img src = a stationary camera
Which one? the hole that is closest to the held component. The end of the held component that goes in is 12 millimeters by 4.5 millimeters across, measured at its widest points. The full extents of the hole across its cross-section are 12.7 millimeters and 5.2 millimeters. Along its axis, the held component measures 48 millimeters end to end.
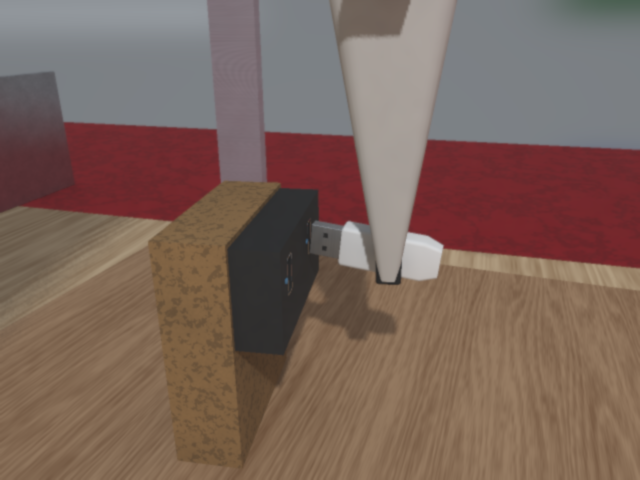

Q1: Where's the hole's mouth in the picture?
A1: [309, 236]

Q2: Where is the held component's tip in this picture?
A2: [312, 236]

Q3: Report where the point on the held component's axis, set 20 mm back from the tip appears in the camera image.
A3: [363, 246]

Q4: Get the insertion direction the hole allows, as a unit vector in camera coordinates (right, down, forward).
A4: [-0.99, -0.06, 0.16]

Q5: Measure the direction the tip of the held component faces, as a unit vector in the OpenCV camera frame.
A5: [-0.96, -0.19, 0.22]

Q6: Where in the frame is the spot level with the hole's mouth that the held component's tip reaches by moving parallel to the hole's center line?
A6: [306, 236]

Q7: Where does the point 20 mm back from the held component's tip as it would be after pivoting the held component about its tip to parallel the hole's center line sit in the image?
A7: [364, 239]

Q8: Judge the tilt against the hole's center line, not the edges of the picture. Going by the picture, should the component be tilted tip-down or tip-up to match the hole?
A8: tip-down

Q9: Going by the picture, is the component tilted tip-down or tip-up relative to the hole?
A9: tip-up

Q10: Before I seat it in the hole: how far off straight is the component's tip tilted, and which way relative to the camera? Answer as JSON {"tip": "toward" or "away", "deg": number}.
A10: {"tip": "away", "deg": 4}

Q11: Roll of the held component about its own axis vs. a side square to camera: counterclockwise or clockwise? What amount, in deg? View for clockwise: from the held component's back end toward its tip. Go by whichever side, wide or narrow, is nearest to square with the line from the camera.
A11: counterclockwise, 24 degrees

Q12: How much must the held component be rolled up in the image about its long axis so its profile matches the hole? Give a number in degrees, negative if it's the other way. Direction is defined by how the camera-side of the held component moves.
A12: 1

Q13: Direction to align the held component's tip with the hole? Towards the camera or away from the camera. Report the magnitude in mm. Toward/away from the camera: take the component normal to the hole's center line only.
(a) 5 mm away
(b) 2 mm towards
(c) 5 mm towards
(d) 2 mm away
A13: a

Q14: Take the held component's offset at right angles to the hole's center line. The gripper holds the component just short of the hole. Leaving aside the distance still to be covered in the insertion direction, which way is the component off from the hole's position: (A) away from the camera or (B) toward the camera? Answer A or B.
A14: B
